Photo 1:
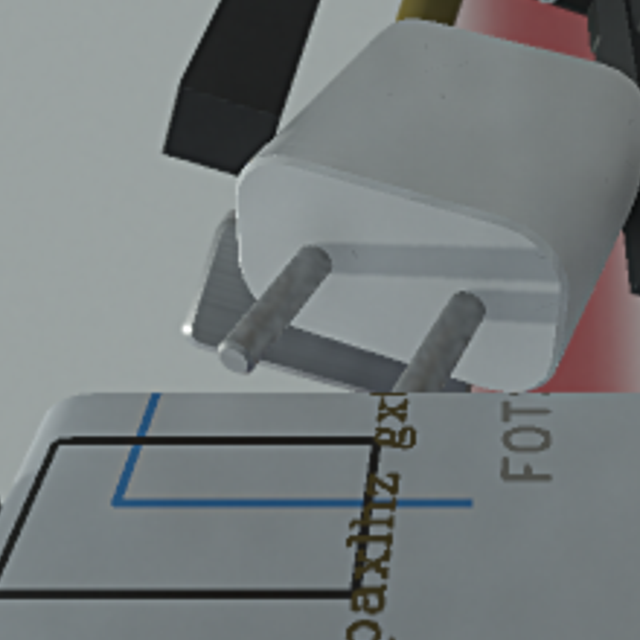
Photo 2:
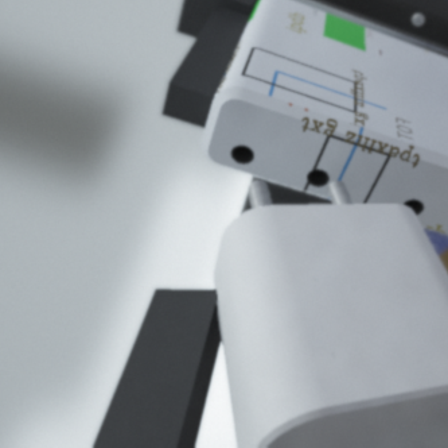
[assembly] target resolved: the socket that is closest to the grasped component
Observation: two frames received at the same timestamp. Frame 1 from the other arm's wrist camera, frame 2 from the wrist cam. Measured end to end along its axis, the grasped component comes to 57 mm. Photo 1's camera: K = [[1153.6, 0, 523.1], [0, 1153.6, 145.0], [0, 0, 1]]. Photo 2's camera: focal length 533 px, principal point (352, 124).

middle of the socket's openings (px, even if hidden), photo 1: (257, 429)
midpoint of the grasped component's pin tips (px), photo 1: (315, 388)
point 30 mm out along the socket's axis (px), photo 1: (306, 238)
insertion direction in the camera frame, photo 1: [0.00, 0.54, -0.84]
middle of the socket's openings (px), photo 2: (280, 166)
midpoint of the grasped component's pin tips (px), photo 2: (297, 185)
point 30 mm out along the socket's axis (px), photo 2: (262, 260)
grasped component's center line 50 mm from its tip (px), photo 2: (369, 398)
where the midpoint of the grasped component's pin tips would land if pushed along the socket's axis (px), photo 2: (300, 167)
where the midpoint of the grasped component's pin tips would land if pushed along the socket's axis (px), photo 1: (305, 439)
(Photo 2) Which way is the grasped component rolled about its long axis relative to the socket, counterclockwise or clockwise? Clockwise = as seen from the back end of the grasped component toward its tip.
counterclockwise
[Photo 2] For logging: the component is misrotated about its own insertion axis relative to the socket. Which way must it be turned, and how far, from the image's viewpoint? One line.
clockwise 5 degrees
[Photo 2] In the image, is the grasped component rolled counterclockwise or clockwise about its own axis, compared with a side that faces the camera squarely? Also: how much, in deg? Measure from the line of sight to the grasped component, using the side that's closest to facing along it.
clockwise, 27°
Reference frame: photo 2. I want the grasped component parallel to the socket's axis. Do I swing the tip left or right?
right
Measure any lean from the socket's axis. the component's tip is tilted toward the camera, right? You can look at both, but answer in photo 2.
yes
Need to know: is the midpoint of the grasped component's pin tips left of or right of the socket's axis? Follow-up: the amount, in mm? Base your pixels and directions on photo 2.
right, 5 mm
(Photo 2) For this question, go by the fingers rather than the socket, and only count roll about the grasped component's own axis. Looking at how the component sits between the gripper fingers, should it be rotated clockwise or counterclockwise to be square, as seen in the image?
Counterclockwise
